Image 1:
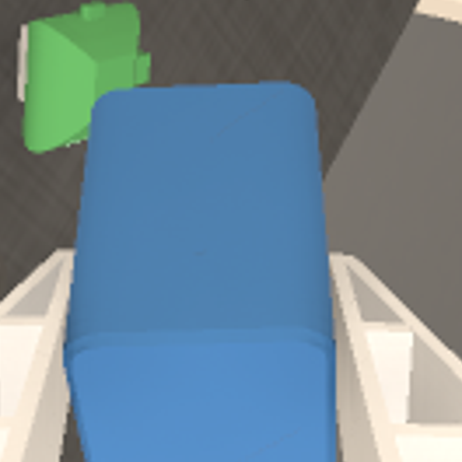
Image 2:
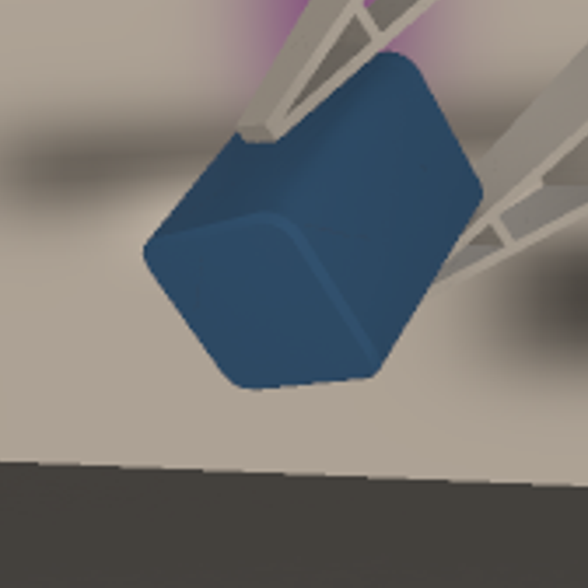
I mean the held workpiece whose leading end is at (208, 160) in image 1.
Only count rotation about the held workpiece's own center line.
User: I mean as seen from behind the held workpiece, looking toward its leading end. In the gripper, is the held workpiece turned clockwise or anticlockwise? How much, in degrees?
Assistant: Anticlockwise, 4°
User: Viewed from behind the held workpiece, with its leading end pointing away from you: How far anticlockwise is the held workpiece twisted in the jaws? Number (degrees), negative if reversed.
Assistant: 4
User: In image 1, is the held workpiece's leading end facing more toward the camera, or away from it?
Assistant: Away
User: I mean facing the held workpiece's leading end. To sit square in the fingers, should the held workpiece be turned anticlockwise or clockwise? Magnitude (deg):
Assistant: Anticlockwise, 4°
